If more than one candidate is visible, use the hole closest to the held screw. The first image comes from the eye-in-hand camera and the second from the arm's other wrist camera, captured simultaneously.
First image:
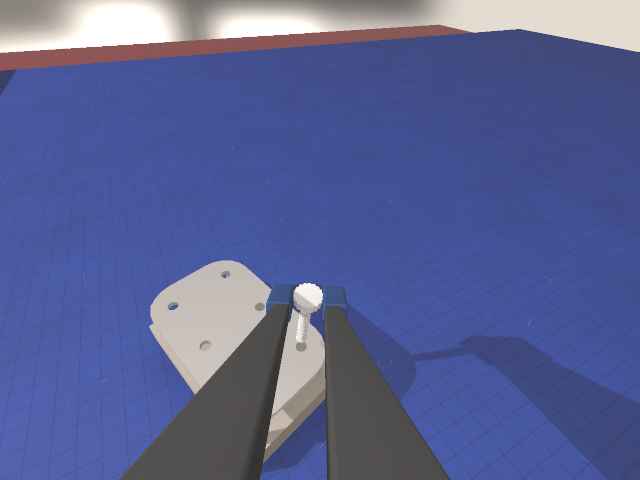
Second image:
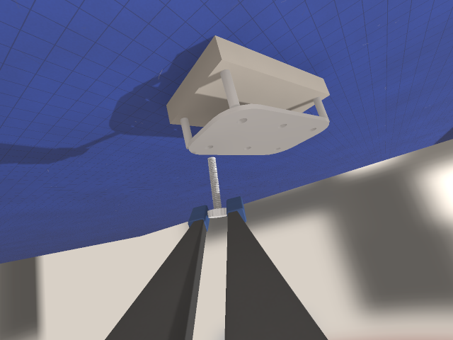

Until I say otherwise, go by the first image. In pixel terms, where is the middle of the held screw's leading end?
x=301, y=338
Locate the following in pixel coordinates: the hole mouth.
x=301, y=346
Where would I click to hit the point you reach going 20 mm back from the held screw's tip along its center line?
x=305, y=315
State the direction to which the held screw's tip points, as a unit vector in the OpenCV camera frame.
[-0.12, 0.70, 0.70]
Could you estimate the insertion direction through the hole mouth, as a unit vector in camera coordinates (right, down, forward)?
[-0.03, 0.75, 0.66]
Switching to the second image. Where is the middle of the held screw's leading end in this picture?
x=211, y=158
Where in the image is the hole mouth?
x=208, y=147
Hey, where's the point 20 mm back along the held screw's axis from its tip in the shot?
x=215, y=190
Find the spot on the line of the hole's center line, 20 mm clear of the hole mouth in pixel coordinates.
x=216, y=178
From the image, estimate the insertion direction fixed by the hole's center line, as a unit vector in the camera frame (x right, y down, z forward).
[-0.24, -0.94, 0.25]
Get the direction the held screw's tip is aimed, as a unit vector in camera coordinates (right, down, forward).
[-0.14, -0.94, 0.30]
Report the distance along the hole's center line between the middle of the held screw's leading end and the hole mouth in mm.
7.3 mm
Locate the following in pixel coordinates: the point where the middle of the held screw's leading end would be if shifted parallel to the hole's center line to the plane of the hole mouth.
x=208, y=147
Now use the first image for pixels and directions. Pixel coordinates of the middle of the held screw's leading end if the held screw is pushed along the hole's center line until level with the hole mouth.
x=301, y=346
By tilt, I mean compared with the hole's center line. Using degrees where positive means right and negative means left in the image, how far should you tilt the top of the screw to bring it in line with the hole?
-5°
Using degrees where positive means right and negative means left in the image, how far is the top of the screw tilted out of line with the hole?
5°
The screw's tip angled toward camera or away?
away
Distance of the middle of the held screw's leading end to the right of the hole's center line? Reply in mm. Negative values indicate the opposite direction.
0.0
